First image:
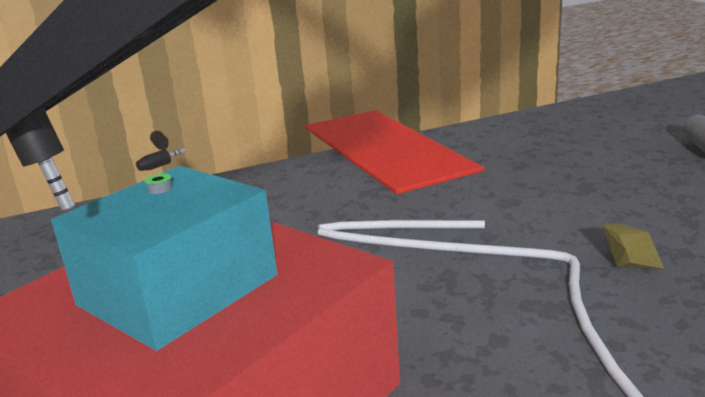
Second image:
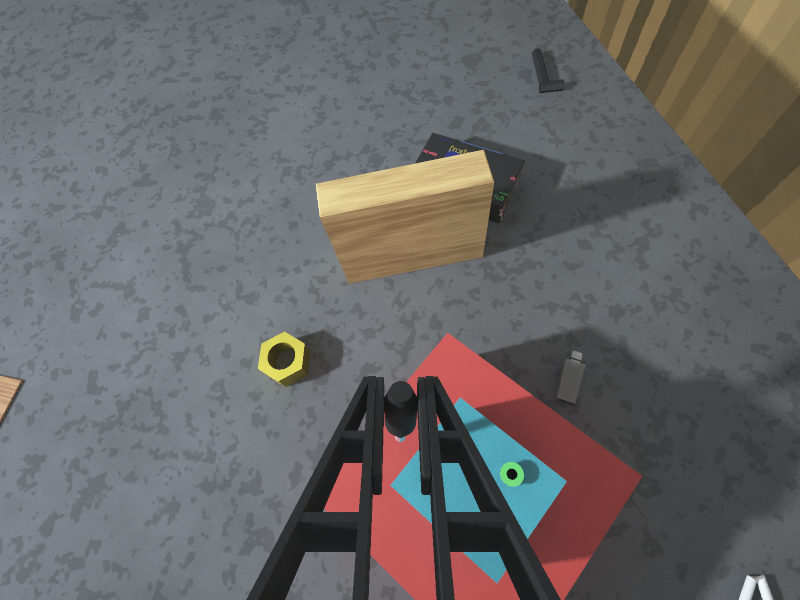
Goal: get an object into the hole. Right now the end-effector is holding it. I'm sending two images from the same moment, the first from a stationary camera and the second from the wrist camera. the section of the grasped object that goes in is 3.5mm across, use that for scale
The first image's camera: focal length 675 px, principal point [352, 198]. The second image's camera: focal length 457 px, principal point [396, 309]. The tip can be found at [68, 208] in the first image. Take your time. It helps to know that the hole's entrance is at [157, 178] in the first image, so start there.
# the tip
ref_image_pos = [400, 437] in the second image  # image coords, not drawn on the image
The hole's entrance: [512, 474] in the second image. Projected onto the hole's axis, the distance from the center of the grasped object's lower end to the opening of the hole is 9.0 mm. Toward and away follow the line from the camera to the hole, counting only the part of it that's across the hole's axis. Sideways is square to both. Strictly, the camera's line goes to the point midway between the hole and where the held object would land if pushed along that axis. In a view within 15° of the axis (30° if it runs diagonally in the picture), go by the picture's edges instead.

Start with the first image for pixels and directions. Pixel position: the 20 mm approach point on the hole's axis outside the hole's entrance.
[144, 117]
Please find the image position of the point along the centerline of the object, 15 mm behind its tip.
[41, 154]
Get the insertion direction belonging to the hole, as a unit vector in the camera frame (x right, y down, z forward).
[0.08, 0.91, 0.41]
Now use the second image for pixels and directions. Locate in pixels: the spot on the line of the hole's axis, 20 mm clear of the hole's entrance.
[520, 470]
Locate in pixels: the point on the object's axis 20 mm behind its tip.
[400, 413]
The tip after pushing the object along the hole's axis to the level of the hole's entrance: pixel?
[402, 440]
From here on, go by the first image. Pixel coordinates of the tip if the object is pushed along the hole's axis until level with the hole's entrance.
[77, 240]
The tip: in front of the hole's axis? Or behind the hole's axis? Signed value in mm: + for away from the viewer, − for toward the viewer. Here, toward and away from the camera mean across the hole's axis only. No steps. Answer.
-31.8
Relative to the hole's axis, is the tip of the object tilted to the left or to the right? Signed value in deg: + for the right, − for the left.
+11
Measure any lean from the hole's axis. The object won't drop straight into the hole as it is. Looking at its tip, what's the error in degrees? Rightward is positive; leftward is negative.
+11°
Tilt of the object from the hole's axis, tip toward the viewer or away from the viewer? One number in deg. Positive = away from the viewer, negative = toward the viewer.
-10
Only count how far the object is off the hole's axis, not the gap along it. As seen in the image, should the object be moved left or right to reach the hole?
Right
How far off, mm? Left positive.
24.7 mm
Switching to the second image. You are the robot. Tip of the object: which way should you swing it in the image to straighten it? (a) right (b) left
a
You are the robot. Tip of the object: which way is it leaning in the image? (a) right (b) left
b
